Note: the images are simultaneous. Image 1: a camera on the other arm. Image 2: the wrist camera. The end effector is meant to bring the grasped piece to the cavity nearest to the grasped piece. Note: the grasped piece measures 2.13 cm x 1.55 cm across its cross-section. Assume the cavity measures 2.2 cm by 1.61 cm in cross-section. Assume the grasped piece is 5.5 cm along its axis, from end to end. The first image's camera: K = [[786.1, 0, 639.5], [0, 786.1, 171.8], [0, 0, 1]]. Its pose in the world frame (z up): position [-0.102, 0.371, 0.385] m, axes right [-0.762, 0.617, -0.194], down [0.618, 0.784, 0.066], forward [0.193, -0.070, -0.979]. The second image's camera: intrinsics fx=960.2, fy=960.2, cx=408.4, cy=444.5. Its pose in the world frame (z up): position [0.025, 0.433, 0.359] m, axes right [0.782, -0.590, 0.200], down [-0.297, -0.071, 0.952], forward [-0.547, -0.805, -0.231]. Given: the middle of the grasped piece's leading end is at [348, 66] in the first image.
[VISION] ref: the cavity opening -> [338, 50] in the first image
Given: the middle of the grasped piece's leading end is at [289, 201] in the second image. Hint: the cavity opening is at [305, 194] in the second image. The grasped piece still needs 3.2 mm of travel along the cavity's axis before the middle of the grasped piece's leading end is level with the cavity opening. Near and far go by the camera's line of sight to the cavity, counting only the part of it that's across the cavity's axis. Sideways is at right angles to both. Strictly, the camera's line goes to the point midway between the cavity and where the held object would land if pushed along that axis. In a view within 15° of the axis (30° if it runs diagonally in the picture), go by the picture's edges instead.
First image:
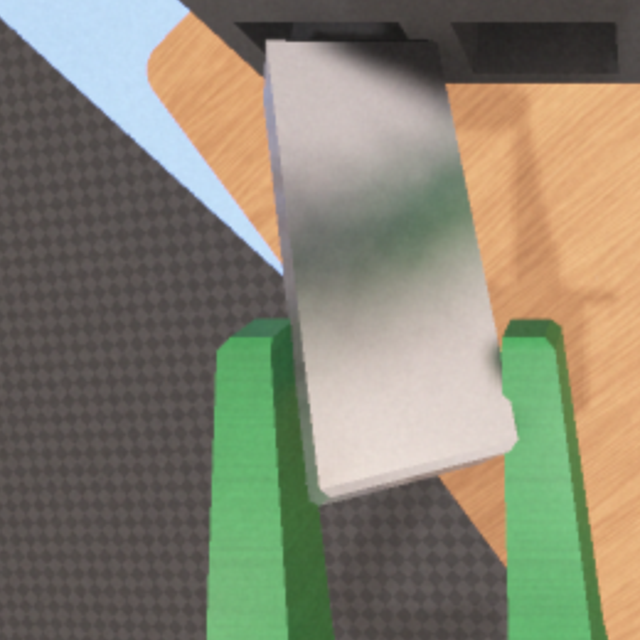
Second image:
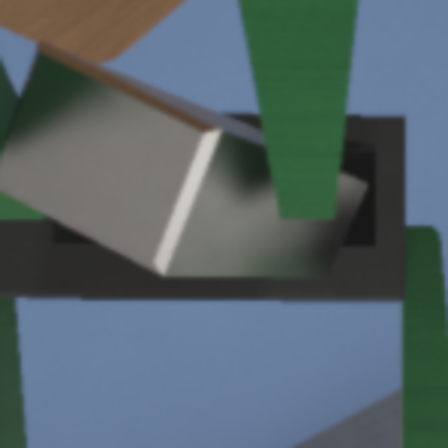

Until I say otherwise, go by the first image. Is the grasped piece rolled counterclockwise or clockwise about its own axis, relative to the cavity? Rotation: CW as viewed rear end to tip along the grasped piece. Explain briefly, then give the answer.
Across its tip, its midline runs from [272, 66] to [418, 65]
Matched to the cavity, that would run from [278, 82] to [417, 49]
So it's rolled about 26° clockwise
Answer: clockwise
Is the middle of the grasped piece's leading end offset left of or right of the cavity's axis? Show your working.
Tip at [348, 66], cavity at [338, 50]
Gap along the axis ≈ 3.2 mm
Pushed straight in, it lands at [351, 45]
Its miss has a component of 11.9 px right
Scale that way ≈ 7.6 px/mm
Offset = 11.9 / 7.6 = 1.6 mm
Answer: right
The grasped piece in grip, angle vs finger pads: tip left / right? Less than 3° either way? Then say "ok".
left
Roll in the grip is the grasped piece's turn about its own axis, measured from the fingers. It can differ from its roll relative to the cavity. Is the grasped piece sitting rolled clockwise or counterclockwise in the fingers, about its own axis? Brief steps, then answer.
Across its tip, its midline runs from [272, 66] to [418, 65]
Square in the fingers, that would run from [278, 82] to [417, 49]
So it's rolled about 26° clockwise
Answer: clockwise
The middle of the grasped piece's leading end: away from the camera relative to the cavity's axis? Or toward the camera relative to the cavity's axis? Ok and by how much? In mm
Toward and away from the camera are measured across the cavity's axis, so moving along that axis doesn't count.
toward, 2.4 mm
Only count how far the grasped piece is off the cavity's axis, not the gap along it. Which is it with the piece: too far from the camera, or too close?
Too close to the camera, 2.4 mm.
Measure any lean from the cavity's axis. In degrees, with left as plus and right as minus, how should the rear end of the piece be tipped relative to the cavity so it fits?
+13°
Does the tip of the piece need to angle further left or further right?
Further right
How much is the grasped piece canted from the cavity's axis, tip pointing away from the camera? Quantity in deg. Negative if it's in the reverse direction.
+8
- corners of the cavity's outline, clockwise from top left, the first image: [233, 22], [399, 22], [429, 74], [285, 74]
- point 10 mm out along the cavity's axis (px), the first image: [329, 115]
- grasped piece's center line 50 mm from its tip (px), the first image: [406, 431]
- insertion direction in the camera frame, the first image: [0.00, -0.95, 0.31]
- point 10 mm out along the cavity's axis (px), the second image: [301, 185]
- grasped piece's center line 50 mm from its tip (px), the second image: [124, 163]
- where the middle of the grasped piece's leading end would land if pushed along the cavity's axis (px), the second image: [291, 204]
